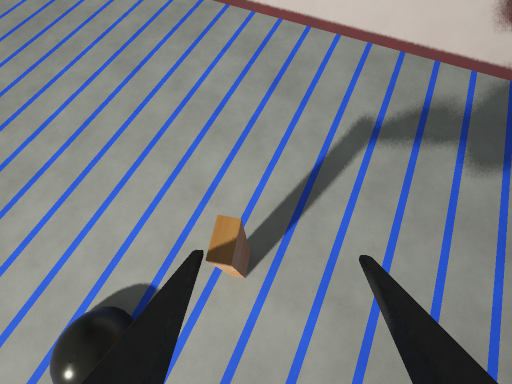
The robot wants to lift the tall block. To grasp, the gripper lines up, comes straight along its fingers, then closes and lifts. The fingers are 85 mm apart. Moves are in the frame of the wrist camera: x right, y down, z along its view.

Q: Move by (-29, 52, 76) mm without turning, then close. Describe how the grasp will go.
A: The fingers miss it, and close on air.

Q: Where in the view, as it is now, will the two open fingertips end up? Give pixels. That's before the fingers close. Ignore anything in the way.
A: (190, 289) and (287, 293)

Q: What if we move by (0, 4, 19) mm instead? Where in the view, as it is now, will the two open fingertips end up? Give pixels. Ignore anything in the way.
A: (210, 251) and (345, 255)

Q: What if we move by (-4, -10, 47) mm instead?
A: (212, 222) and (325, 225)
